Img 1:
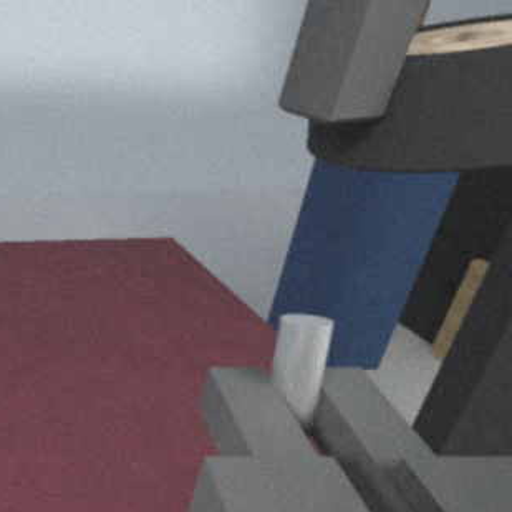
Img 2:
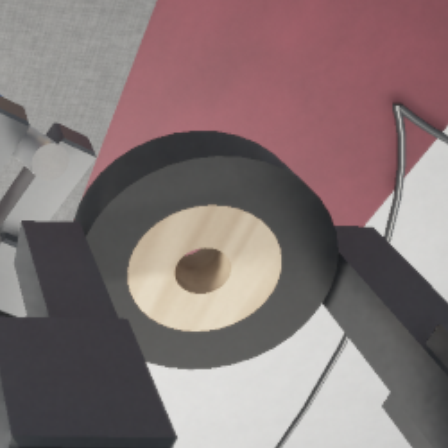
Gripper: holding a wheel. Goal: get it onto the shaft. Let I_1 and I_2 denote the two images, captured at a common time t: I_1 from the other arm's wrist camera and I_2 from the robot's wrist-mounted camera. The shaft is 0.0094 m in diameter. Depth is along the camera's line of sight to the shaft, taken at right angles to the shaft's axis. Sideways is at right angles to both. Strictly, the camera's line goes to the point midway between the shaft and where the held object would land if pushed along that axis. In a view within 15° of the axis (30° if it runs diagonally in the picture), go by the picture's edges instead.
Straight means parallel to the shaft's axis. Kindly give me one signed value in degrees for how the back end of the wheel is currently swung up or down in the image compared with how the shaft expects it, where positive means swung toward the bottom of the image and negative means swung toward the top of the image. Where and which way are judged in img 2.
+5°
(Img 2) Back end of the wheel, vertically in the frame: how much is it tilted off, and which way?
5°, down
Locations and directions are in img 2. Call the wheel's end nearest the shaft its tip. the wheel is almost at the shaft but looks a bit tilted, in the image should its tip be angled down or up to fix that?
its tip should be angled down.
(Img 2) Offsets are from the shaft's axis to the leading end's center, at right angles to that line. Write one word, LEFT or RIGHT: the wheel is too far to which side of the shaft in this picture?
RIGHT
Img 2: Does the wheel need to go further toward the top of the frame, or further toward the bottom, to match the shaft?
Further toward the top
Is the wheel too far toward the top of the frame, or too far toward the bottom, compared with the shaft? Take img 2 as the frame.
Too far toward the bottom
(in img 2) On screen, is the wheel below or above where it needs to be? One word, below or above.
below
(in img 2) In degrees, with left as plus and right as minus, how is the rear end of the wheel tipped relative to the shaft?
+14°
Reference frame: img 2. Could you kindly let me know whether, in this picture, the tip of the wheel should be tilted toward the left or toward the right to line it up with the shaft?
The tip should be tilted toward the left.
